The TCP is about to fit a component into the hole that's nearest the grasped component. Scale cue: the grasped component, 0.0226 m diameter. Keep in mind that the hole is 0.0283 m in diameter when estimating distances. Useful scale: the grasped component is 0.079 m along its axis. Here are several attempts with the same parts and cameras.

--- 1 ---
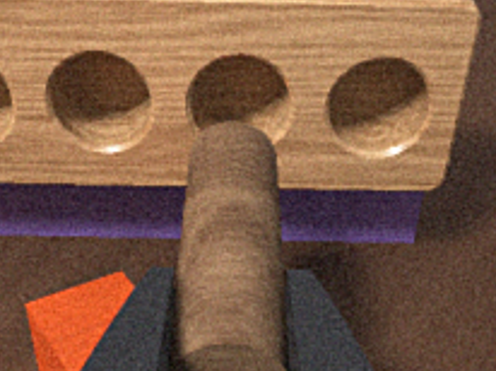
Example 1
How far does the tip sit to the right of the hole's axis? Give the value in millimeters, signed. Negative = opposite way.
-2
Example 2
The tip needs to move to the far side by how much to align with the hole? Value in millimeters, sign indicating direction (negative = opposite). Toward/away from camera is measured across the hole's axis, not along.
-1
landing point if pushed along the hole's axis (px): (233, 108)
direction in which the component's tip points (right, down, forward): [0.01, -0.66, 0.75]
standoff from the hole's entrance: 29 mm

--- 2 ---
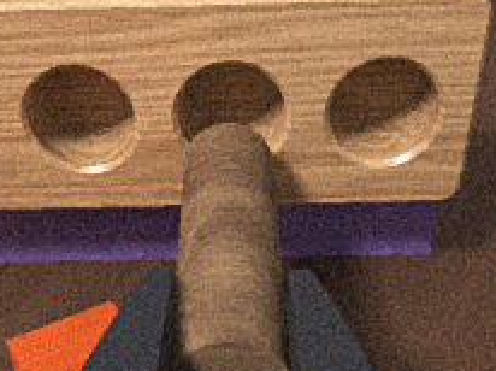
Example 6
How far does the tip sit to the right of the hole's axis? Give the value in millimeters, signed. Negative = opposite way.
-1
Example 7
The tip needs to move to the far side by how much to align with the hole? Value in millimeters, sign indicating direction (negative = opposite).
-7
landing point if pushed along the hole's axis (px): (229, 143)
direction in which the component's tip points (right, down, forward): [-0.01, -0.66, 0.75]
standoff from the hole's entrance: 10 mm

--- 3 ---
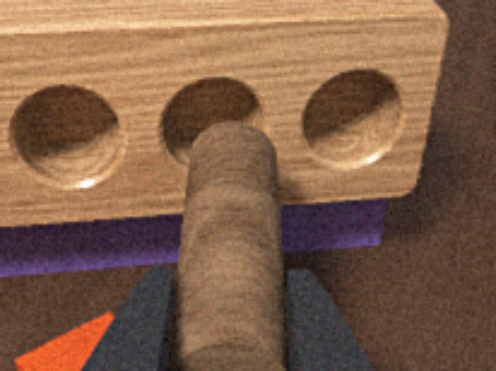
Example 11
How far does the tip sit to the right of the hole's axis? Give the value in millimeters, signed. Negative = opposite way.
2
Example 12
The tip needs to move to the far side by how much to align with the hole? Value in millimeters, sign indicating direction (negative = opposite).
1
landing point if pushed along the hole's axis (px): (222, 125)
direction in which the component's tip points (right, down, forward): [0.01, -0.66, 0.75]
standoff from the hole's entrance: 19 mm
